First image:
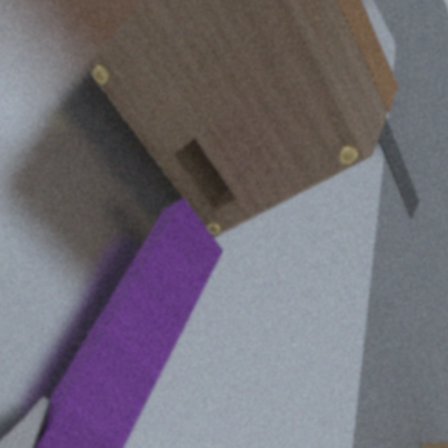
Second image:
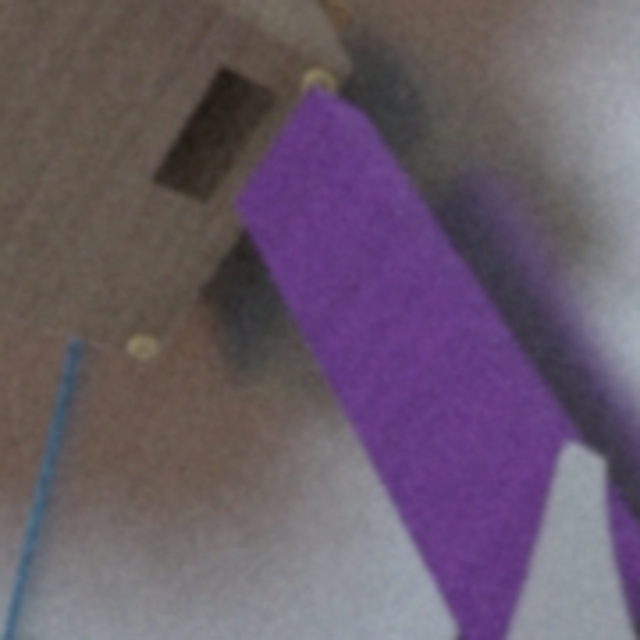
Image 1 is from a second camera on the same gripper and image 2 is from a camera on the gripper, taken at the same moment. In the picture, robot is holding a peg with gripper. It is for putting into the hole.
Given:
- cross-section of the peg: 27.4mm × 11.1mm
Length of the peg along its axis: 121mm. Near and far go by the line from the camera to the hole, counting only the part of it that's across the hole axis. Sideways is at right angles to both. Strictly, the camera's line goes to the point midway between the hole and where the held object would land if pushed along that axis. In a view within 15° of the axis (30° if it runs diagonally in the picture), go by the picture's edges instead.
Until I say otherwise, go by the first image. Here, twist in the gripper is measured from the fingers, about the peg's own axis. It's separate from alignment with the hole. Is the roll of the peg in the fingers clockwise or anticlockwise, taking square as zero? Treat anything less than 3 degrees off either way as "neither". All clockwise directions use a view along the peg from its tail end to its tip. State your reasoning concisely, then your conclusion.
Across its tip, its midline runs from (176, 203) to (213, 250)
Square in the fingers, that would run from (172, 207) to (217, 248)
So it's rolled about 12° clockwise
Answer: Clockwise

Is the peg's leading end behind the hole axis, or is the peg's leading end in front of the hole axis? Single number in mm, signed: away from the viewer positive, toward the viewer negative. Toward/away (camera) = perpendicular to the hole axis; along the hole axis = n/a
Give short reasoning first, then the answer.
The first image: tip at (195, 227), hole at (205, 176)
The second image: tip at (296, 153), hole at (214, 138)
Let g be the gap along the axis, d the offset away from the first image's camera, and s the offset to the right in the first image
s ≈ 7.3 mm
In the first image it looks 17.4 mm out along the axis: 0.59 g + 0.81 d - 0.02 s = 17.4
In the second image it looks 13.0 mm across the axis (right is positive): 0.92 d + 0.38 s = 13.0
Solving: g = 14.5 mm, d = 11.1 mm
Answer: 11.1

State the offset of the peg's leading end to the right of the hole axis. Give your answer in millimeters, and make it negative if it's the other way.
7.3

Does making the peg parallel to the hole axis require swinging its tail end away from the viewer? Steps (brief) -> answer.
If it were straight, the peg would be seen about 41° from end-on
It's seen about 45° from end-on
Its tail end leans 45 - 41 = 4° away from the viewer, so its tip points toward the viewer
Answer: No
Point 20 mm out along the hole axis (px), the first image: (187, 205)
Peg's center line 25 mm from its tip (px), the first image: (171, 270)
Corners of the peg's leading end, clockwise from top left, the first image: (169, 208), (184, 199), (220, 247), (205, 253)
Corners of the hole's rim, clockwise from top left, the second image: (221, 64), (280, 95), (207, 205), (148, 181)
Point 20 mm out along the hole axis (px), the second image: (236, 198)
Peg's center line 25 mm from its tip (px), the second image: (342, 231)
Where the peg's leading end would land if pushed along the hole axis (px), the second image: (277, 110)
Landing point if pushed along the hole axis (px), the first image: (207, 206)
